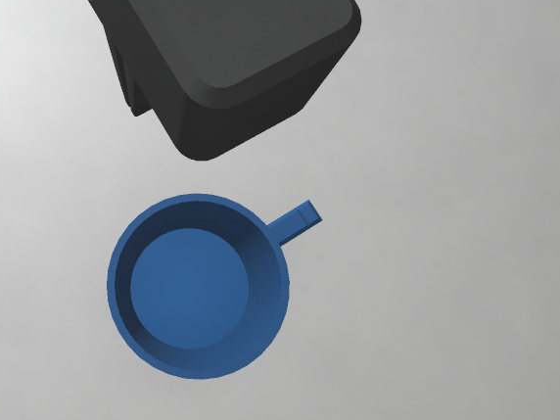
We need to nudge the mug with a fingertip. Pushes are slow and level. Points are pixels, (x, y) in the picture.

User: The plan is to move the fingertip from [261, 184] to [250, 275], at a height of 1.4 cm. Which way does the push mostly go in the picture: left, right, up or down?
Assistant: down

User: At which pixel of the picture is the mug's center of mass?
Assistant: [201, 279]

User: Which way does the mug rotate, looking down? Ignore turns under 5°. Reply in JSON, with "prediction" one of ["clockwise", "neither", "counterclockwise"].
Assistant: {"prediction": "clockwise"}
